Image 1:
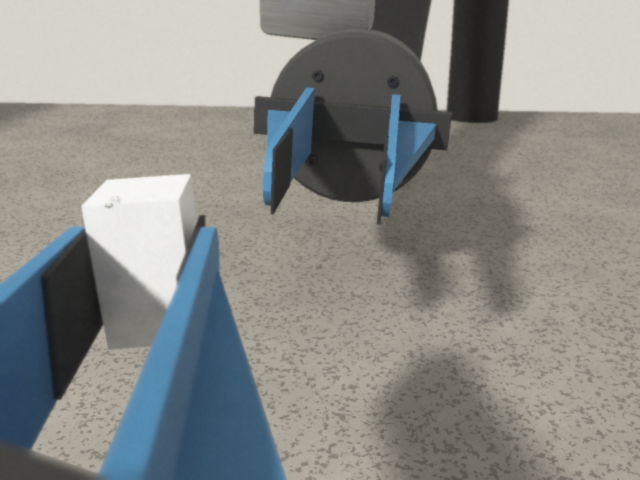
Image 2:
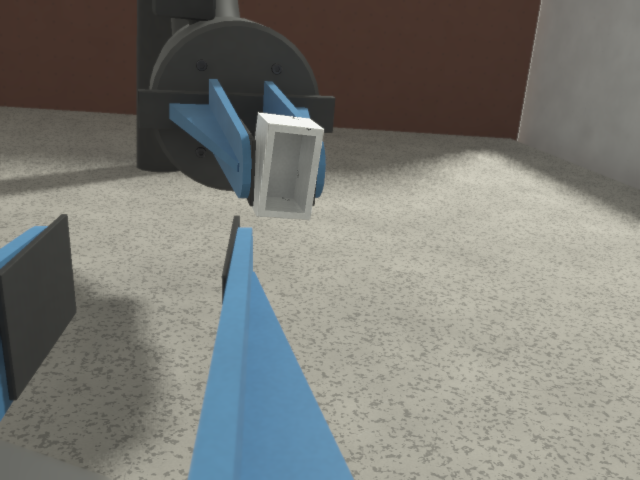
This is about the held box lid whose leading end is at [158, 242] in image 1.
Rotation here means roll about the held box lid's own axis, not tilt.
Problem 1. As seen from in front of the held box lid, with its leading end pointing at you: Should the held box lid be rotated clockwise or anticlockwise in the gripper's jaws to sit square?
Anticlockwise
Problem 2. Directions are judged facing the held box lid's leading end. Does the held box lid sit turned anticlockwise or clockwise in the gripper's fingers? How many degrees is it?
5° clockwise
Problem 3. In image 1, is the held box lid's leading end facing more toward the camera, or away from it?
Away
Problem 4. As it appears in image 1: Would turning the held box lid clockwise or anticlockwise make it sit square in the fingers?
Clockwise
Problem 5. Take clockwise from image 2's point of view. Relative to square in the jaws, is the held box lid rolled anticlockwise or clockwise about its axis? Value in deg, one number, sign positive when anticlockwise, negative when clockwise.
-5
